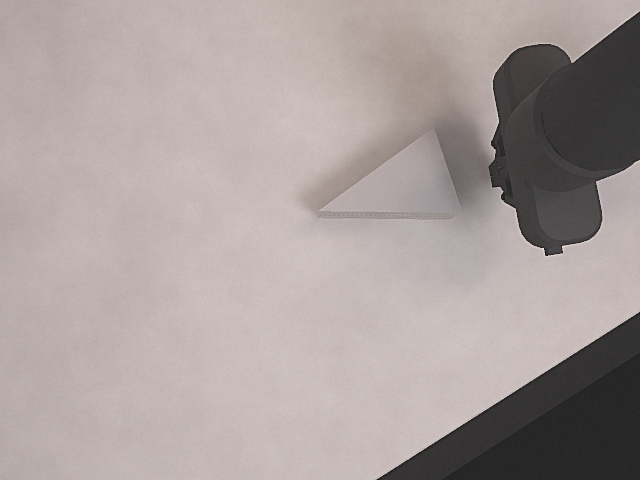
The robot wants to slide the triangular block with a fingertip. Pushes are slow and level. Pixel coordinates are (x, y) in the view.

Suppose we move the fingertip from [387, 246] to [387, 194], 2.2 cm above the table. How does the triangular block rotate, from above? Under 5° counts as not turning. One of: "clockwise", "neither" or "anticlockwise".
clockwise
